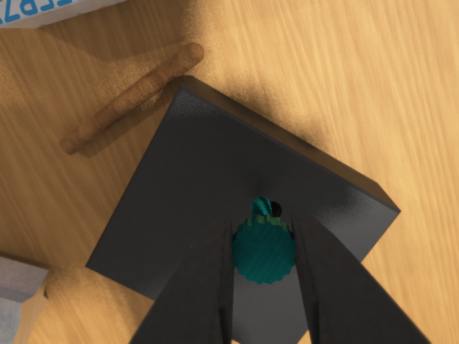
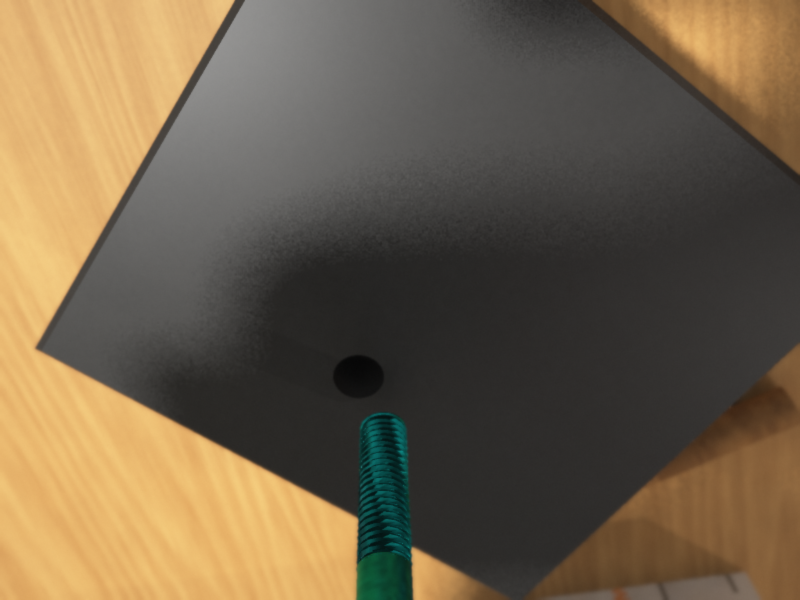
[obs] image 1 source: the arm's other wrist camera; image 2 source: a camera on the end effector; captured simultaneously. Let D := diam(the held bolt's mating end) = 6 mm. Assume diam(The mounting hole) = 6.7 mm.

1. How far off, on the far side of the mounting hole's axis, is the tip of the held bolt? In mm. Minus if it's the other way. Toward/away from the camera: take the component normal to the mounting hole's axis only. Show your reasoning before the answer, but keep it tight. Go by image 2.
Image 2: tip at [383, 427], mounting hole at [358, 377]
Image 1: tip at [261, 205], mounting hole at [271, 210]
Let g be the gap along the axis, d the offset away from image 2's camera, and s the offset to the right in image 2
s ≈ 3.4 mm
In image 2 it looks 6.2 mm out along the axis: 0.54 g + 0.84 d - 0.03 s = 6.2
In image 1 it looks -2.0 mm out along the axis: 0.42 g - 0.91 d - 0.08 s = -2.0
Solving: g = 5.1 mm, d = 4.2 mm
So: 4.2
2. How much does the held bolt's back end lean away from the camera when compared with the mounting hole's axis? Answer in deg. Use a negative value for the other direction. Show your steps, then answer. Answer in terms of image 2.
If it were straight, the held bolt would be seen about 36° from end-on
It's seen about 45° from end-on
Its back end leans 45 - 36 = 9° farther from the camera, so its tip points closer to the camera
So: 9
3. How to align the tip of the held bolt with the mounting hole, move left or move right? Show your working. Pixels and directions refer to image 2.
Tip at [383, 427], mounting hole at [358, 377]
Gap along the axis ≈ 5.0 mm
Pushed straight in, it lands at [383, 404]
Its miss has a component of 25.5 px right
Scale that way ≈ 7.57 px/mm
Offset = 25.5 / 7.57 = 3.4 mm
So: Left
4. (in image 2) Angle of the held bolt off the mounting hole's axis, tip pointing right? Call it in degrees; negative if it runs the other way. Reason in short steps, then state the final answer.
Tip at [383, 427]
20 mm back along its center line: [384, 564]
If it were straight, that would be at [382, 544]
The difference has a component of 2.4 px right
At about 9.65 px/mm, that's 2.4 / 9.65 = 0.2 mm
Its back end leans asin(0.2 / 20) = 1° that way, so its tip points left
So: -1
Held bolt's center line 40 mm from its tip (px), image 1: [263, 252]
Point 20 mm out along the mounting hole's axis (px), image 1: [275, 240]
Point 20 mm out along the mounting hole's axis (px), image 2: [352, 478]
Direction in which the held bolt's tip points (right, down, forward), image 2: [-0.02, -0.57, 0.82]
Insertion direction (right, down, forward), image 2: [-0.02, -0.44, 0.90]
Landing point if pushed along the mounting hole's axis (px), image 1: [260, 199]
